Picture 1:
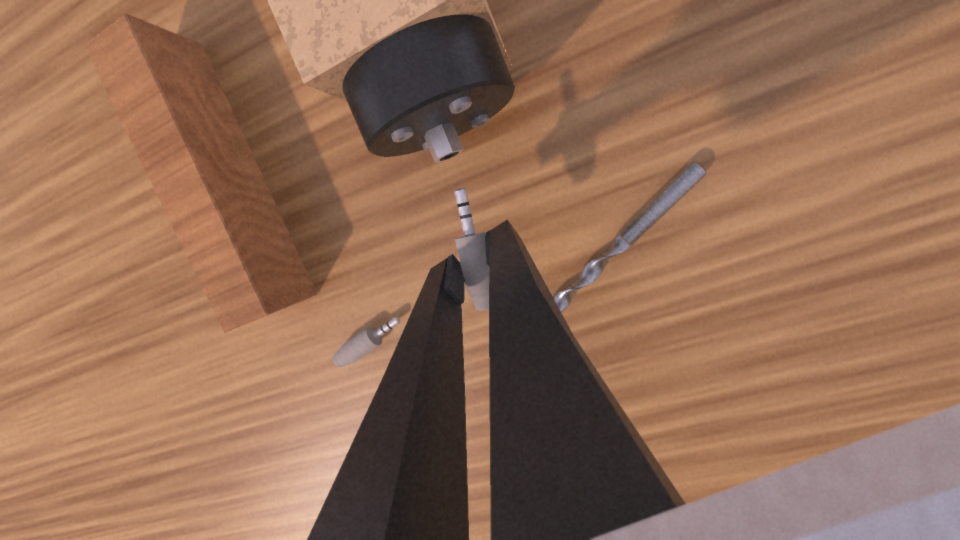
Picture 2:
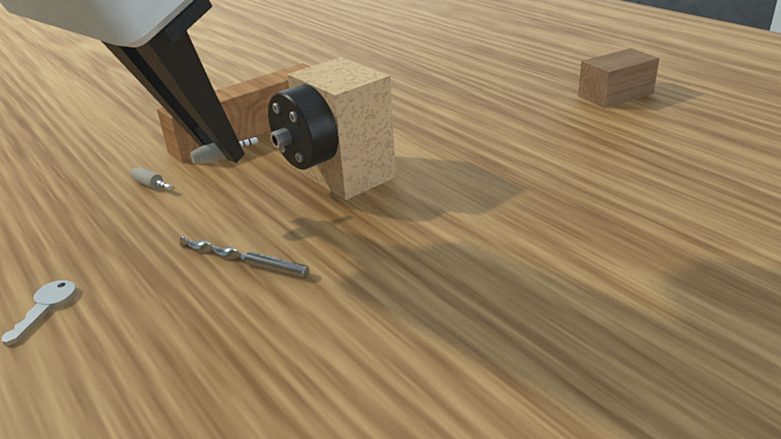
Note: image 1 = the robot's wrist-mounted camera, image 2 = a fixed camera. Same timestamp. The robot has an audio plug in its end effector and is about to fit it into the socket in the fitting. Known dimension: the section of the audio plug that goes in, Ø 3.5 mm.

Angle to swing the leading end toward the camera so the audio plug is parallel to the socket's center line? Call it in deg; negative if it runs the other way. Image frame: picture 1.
-2

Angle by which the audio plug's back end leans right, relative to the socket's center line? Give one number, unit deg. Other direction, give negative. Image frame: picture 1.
-10

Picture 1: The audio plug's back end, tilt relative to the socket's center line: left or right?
left

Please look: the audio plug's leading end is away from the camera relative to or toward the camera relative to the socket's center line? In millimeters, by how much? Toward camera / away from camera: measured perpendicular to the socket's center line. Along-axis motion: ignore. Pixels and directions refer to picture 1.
toward, 4.0 mm

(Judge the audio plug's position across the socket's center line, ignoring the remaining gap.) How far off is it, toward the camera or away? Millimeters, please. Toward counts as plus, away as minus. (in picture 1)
+4.0 mm
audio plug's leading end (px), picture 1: [459, 188]
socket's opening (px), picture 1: [449, 156]
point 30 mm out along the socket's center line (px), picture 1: [487, 248]
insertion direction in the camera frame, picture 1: [-0.38, -0.92, -0.09]
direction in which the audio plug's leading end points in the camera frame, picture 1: [-0.22, -0.97, -0.14]
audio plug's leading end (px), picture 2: [257, 139]
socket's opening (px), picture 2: [274, 140]
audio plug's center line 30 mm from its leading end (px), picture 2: [204, 154]
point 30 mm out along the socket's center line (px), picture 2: [227, 158]
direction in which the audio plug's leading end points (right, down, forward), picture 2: [0.86, -0.31, 0.40]
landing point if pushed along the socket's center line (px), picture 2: [273, 133]
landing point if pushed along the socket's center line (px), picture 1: [445, 154]

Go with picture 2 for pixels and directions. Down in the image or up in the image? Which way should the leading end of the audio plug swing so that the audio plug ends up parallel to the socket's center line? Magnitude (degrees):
up, 5 degrees
